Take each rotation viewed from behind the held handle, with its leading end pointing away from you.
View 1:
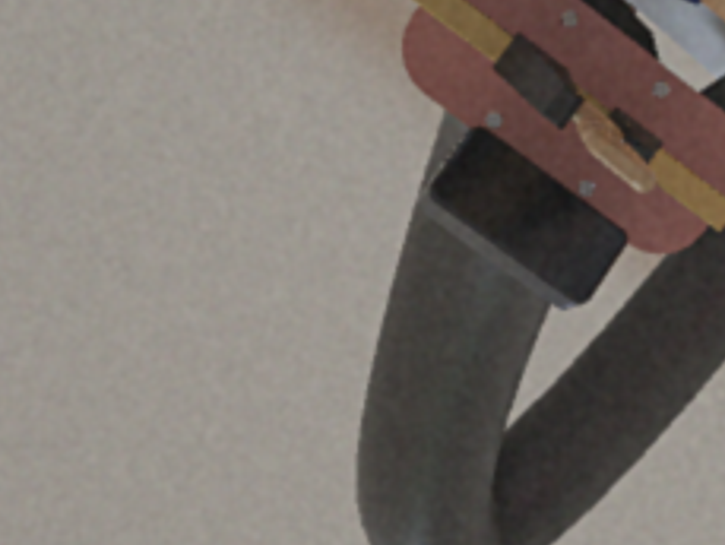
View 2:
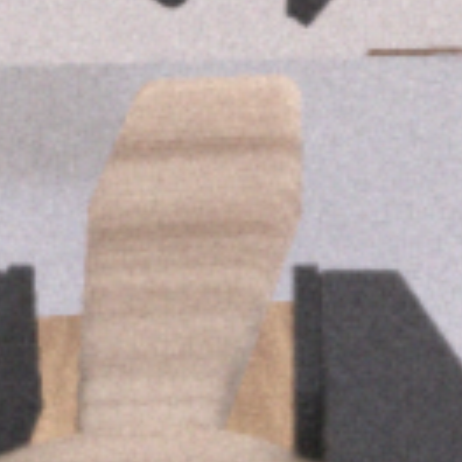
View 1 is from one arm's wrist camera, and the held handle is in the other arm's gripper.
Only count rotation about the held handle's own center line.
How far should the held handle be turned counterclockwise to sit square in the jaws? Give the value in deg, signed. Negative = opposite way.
-3

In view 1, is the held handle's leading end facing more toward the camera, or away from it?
toward
